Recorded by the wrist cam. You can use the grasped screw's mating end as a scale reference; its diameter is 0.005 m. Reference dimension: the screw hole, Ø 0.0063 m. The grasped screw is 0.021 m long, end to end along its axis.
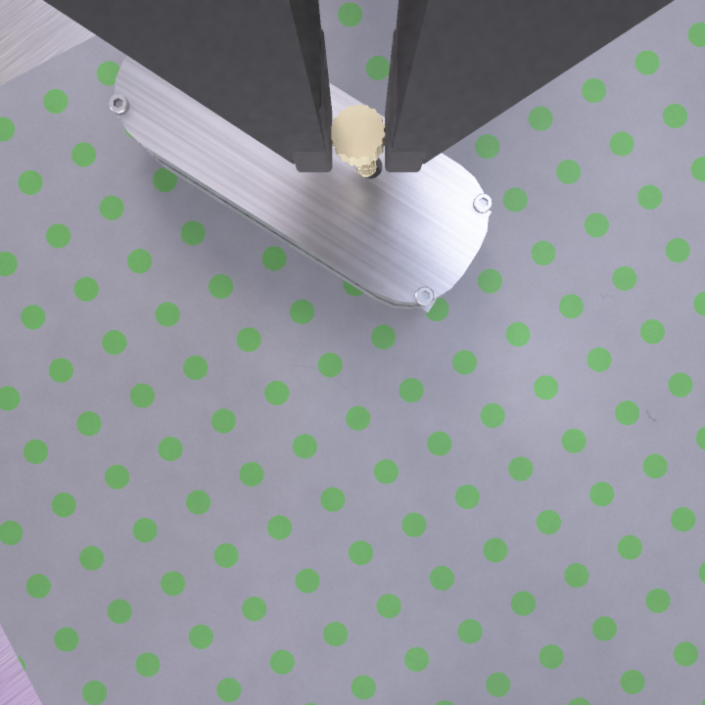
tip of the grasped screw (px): (366, 167)
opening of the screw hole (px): (370, 166)
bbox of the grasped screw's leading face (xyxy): [357, 158, 376, 177]
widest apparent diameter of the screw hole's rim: 24 px
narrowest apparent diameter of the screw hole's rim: 24 px
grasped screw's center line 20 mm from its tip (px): (358, 133)
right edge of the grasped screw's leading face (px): (376, 167)
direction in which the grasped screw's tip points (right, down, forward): [0.11, 0.04, 0.99]
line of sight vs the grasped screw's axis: 21 degrees
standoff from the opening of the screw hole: 0.27 cm
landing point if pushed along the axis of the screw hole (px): (366, 171)
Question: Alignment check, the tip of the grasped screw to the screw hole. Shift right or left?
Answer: right
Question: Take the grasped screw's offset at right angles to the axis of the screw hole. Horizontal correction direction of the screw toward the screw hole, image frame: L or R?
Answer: R
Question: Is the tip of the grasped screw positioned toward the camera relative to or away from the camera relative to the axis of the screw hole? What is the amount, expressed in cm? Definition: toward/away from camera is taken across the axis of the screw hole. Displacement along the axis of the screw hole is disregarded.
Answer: toward, 0.12 cm
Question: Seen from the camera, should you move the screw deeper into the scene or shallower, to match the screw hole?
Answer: Deeper
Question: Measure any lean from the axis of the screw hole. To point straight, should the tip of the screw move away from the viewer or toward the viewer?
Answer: away
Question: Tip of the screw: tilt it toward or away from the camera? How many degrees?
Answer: Away, 2°
